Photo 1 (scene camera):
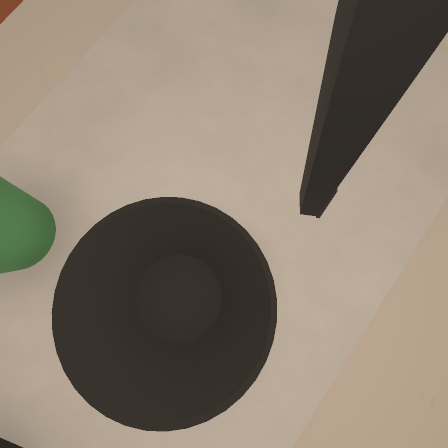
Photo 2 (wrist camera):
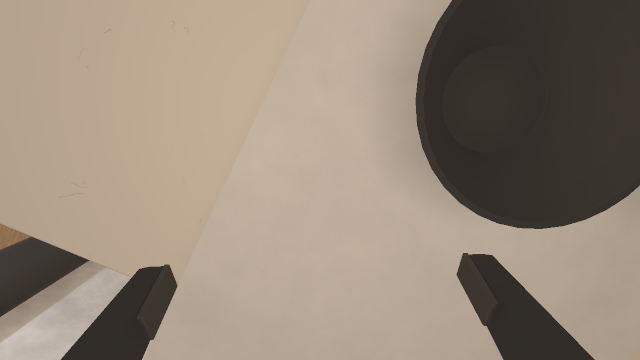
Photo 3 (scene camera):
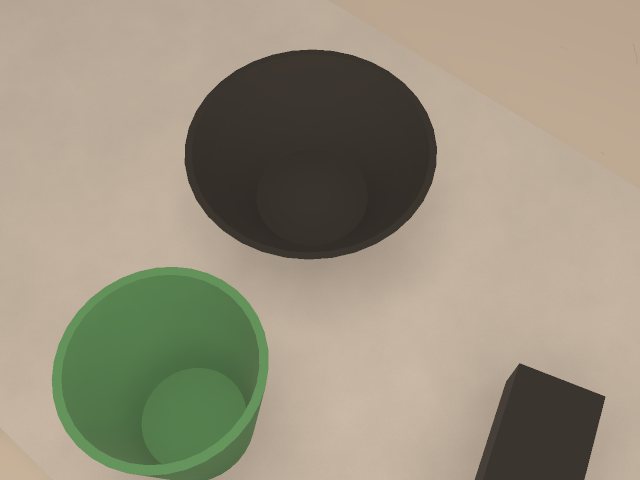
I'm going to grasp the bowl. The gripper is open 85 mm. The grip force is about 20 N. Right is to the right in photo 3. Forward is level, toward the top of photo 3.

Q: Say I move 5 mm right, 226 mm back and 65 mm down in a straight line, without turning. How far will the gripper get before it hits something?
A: About 151 mm
